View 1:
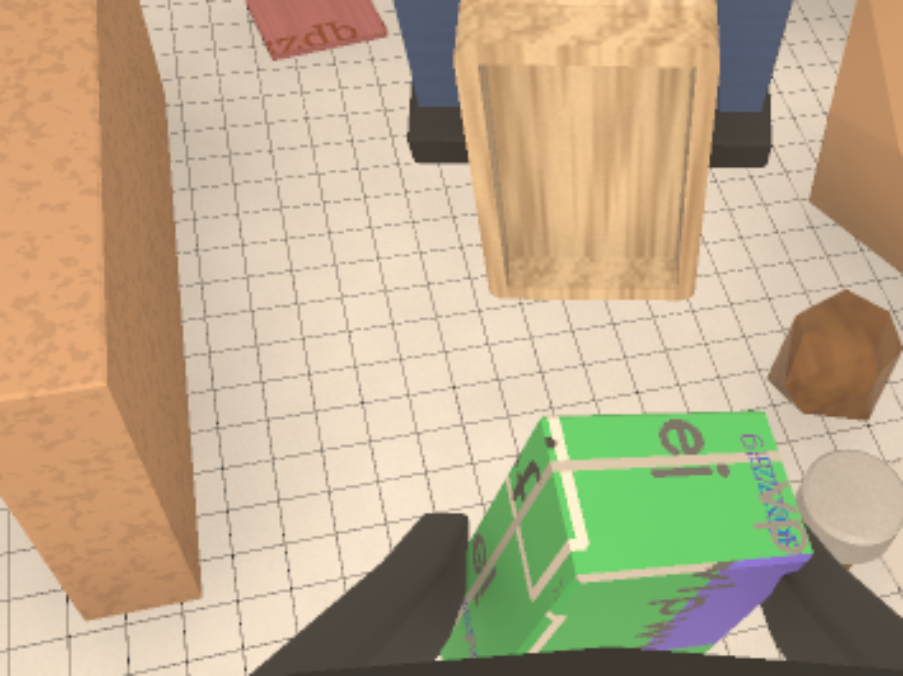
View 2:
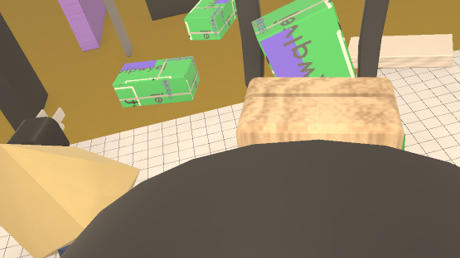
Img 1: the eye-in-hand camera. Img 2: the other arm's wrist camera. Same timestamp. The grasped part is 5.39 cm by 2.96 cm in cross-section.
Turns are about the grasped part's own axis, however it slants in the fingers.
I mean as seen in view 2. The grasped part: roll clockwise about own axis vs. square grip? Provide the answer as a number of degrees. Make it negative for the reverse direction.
-20.3

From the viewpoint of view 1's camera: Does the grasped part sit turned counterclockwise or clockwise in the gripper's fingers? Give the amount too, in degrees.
clockwise, 20.3°
